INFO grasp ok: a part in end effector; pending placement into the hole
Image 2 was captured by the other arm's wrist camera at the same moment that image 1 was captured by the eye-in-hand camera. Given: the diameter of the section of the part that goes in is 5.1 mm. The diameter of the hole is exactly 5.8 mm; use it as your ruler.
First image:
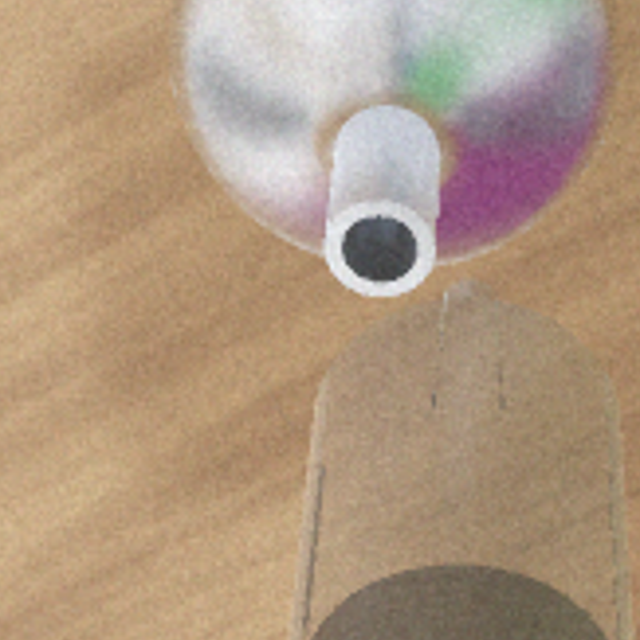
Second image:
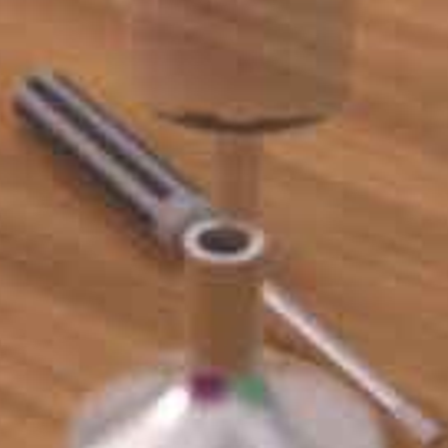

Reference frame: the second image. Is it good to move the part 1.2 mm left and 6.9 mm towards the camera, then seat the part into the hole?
Not yet. That move goes the wrong way. Move the part 1.2 mm left and 6.9 mm away from the camera. Then push it straight in.
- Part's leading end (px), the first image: (470, 302)
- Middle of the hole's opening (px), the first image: (379, 249)
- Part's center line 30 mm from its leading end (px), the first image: (463, 555)
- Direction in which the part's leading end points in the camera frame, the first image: [0.01, -0.70, 0.71]
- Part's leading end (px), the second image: (236, 233)
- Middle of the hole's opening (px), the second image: (224, 240)
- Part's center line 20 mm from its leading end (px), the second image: (240, 41)
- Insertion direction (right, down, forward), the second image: [-0.03, 0.72, 0.69]
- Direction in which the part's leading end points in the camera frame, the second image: [-0.05, 0.73, 0.68]
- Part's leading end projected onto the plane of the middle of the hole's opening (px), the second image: (236, 277)
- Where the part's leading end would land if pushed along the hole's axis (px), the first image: (471, 265)
